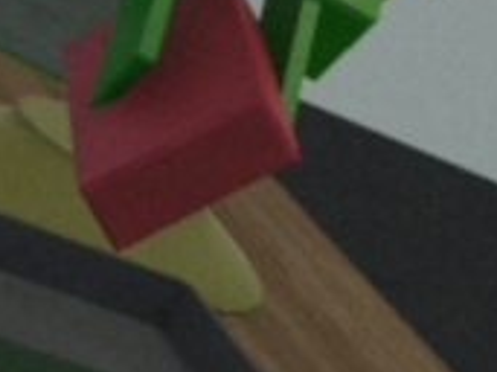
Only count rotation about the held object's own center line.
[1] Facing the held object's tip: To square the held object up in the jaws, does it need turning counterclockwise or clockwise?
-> counterclockwise
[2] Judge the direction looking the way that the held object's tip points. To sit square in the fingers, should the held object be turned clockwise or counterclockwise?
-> clockwise
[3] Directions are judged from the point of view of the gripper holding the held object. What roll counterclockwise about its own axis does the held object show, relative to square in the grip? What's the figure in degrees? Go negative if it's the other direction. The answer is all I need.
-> +32
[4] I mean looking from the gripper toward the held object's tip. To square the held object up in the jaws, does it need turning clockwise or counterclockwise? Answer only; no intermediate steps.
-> clockwise
